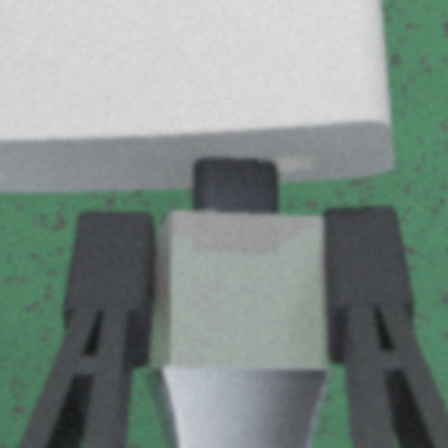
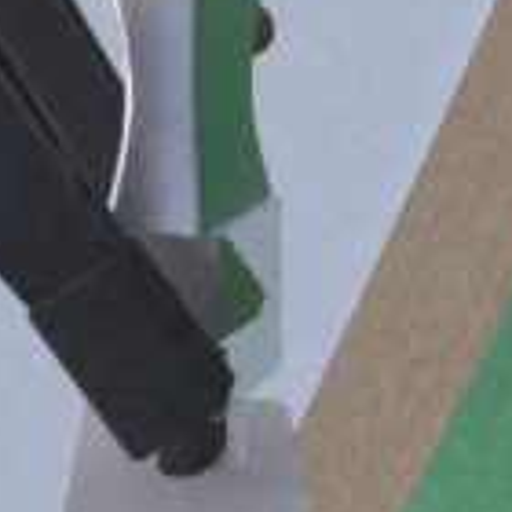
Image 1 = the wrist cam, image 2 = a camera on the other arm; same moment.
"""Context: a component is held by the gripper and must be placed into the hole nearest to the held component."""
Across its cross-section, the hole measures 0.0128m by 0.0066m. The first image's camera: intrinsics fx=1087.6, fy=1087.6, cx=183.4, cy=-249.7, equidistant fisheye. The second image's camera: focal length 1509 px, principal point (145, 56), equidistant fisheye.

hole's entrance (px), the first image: (269, 165)
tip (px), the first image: (235, 163)
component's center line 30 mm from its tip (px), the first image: (237, 389)
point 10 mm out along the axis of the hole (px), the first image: (270, 237)
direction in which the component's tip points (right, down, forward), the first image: [0.01, -0.78, 0.63]
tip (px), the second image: (192, 459)
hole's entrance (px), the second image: (214, 447)
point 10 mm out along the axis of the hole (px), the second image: (214, 362)
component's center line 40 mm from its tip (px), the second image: (190, 94)
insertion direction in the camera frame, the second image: [0.01, 0.99, 0.12]
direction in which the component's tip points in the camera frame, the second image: [0.01, 0.99, 0.12]
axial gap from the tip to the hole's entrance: 0.2 mm
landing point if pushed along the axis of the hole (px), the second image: (192, 461)
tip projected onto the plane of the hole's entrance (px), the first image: (235, 162)

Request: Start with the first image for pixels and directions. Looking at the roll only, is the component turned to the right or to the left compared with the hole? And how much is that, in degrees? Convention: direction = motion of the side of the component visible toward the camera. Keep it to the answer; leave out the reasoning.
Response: right, 22.1 degrees

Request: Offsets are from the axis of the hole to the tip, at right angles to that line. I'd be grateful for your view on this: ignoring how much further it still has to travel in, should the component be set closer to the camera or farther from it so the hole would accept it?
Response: farther

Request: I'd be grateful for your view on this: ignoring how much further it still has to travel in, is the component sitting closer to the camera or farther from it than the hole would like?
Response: closer

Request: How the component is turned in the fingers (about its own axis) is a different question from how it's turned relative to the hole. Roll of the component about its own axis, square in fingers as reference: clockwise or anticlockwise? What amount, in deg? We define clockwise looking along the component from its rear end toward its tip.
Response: clockwise, 13.6 degrees

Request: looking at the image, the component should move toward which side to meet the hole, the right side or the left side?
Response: the right side

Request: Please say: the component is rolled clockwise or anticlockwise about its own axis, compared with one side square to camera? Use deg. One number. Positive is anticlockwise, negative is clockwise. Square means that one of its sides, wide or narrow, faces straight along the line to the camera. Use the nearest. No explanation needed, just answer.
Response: -13.5
